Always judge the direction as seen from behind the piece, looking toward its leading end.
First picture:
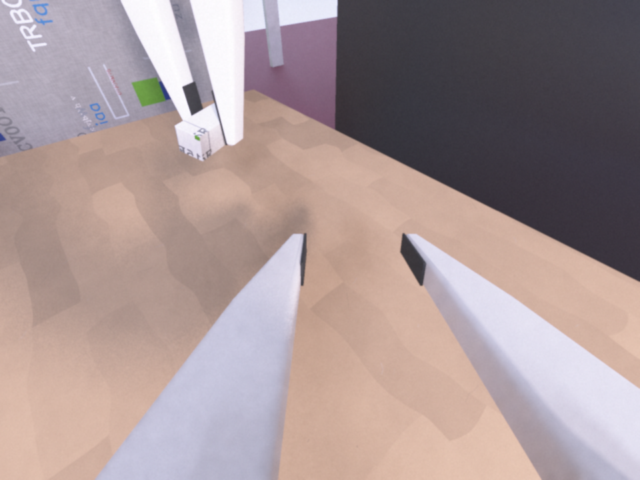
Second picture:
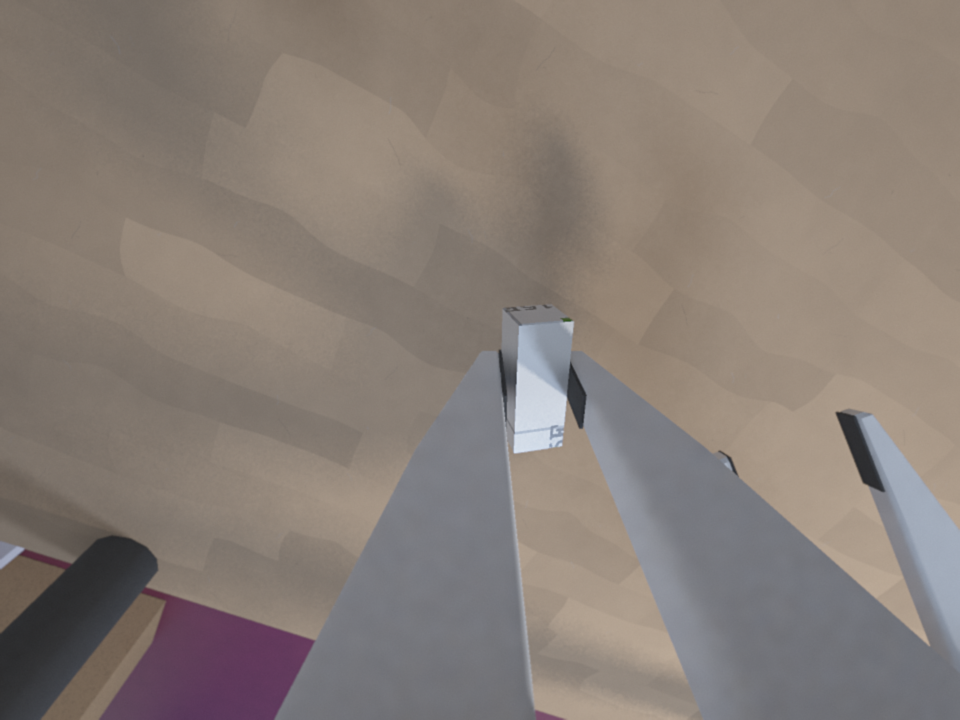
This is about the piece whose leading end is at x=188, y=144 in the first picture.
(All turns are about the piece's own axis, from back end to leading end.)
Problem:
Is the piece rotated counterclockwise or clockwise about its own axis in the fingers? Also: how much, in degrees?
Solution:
14° counterclockwise

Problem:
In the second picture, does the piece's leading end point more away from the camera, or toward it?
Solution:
away

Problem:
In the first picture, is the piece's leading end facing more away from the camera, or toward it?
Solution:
toward
